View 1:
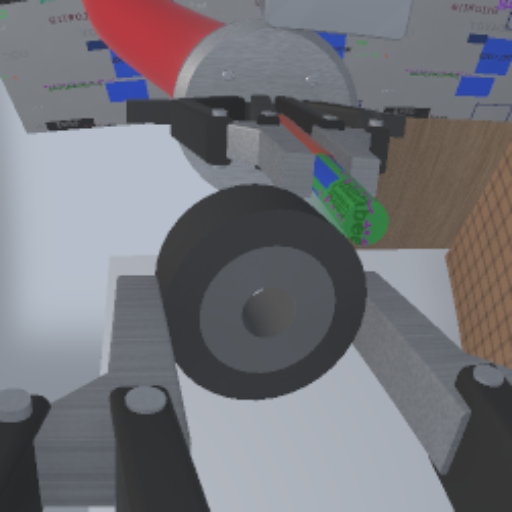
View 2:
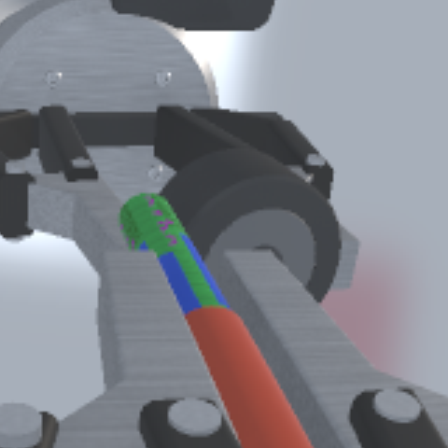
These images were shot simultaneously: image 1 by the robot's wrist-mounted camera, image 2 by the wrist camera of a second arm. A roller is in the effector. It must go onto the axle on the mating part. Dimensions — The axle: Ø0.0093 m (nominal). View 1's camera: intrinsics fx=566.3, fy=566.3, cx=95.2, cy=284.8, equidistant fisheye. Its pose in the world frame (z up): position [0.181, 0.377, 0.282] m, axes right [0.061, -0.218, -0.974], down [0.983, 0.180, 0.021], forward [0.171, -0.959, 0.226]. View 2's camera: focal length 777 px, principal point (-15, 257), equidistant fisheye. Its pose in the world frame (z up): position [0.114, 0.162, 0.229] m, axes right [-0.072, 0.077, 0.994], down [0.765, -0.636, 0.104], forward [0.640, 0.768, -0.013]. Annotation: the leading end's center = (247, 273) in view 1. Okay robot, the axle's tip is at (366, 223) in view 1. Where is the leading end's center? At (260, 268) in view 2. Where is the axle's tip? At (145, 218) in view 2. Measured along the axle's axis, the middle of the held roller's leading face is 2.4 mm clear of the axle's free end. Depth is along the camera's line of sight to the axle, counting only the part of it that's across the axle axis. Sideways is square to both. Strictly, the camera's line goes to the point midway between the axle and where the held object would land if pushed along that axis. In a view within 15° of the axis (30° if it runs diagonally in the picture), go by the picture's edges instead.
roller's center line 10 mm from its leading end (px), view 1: (260, 297)
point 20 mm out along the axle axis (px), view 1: (401, 264)
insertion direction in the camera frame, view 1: [0.14, -0.43, 0.89]
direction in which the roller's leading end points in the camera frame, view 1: [0.01, -0.42, 0.91]
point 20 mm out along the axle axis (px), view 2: (126, 180)
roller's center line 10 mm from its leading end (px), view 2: (238, 246)
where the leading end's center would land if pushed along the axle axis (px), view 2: (264, 274)
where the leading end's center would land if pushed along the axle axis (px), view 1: (246, 268)
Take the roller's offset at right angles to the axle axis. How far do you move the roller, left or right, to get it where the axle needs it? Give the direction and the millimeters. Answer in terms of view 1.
25.2 mm right
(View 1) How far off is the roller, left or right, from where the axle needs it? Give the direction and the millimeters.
25.2 mm left
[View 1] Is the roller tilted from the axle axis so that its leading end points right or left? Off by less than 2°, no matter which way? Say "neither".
left
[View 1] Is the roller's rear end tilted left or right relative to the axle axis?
right
